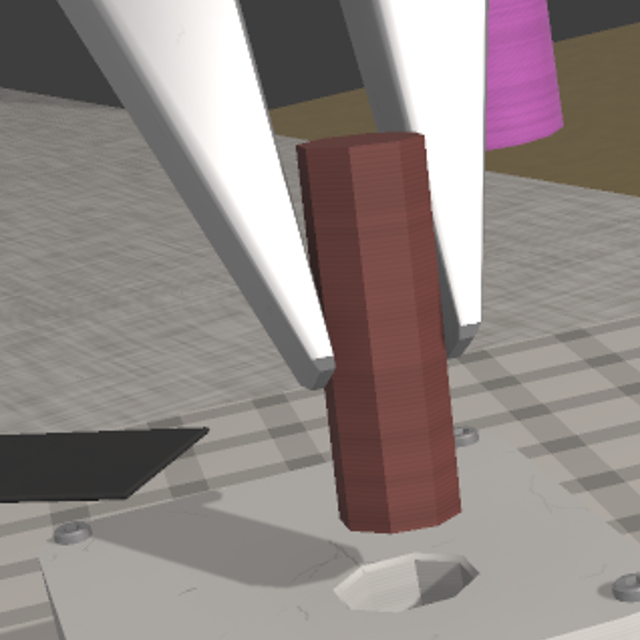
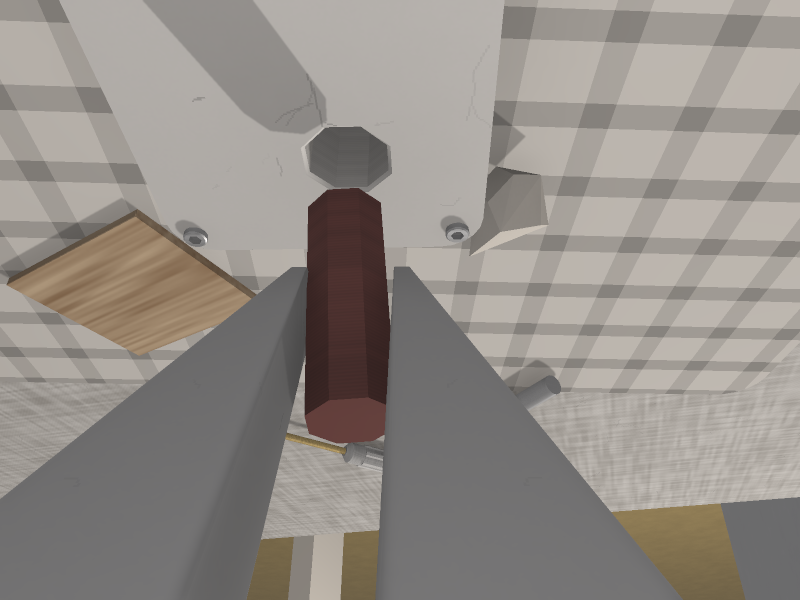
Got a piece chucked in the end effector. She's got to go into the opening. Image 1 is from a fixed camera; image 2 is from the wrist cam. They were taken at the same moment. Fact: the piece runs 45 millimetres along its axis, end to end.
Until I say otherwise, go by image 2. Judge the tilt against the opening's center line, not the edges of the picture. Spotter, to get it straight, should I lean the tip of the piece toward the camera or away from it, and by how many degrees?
Toward the camera, 4°
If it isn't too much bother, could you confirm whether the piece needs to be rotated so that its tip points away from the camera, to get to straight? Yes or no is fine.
No
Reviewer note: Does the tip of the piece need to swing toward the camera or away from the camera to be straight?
The tip needs to swing 4° toward the camera.
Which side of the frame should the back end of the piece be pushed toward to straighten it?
Left
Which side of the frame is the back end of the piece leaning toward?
Right
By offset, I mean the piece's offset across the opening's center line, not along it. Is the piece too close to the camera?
No.
